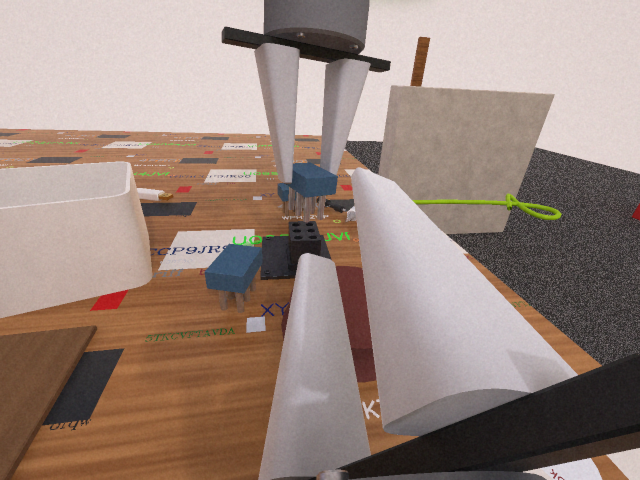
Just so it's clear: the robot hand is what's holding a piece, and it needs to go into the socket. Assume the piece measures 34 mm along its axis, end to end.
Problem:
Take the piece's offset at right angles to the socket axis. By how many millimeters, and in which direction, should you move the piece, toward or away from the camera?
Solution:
14.2 mm away from the camera
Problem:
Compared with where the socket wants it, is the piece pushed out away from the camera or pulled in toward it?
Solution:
Pulled in
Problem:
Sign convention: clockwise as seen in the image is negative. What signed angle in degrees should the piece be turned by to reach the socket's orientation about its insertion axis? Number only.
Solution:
-24.0
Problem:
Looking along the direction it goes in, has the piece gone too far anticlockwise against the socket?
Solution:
Yes
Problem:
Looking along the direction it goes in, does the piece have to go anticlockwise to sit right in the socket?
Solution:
No
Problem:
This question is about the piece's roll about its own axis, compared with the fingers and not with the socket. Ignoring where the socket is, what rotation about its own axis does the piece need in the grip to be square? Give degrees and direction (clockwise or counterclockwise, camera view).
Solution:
8.6° clockwise
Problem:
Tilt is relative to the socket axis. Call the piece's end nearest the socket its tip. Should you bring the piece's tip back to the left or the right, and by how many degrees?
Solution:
The right, 3.2°
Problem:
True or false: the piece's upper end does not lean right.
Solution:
false
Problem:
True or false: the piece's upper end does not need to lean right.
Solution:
true
